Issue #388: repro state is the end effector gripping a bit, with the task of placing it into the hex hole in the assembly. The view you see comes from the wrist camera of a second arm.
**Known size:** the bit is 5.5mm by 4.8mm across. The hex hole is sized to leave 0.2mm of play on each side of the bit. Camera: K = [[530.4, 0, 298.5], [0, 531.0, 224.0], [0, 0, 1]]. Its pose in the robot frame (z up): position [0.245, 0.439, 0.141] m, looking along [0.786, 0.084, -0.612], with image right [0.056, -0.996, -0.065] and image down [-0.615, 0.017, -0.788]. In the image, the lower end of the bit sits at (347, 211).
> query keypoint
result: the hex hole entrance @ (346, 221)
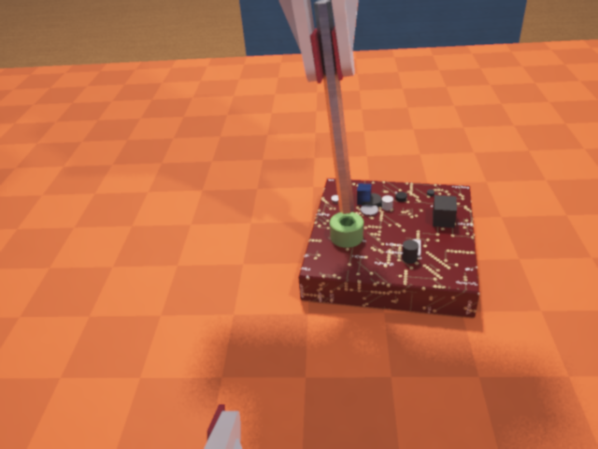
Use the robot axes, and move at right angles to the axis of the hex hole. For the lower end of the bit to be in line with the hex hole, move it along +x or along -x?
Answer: -x

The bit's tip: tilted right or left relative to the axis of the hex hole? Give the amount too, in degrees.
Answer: 5° right

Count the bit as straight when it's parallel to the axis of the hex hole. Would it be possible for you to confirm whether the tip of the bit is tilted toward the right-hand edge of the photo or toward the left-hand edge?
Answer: It is tilted toward the right-hand edge.

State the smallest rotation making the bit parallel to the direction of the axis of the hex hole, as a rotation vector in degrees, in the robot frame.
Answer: [5, -8, 0]

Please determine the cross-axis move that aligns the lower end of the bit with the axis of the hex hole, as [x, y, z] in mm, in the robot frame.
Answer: [-2.1, 0.3, 0.0]

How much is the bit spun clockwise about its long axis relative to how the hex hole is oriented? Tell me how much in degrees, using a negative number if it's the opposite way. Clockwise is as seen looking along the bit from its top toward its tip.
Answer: -6

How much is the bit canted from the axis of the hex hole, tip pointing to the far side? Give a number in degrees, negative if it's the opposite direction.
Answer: -8

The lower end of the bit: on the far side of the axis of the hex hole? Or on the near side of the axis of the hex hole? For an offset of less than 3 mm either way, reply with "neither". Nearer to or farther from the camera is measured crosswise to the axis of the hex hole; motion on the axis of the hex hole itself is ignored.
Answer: neither

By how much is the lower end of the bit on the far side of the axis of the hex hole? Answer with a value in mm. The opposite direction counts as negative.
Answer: 2.1
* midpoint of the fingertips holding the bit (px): (331, 77)
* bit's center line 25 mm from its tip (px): (339, 148)
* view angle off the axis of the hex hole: 52°
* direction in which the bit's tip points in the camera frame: [0.15, 0.86, 0.48]
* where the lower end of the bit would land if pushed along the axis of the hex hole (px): (347, 217)
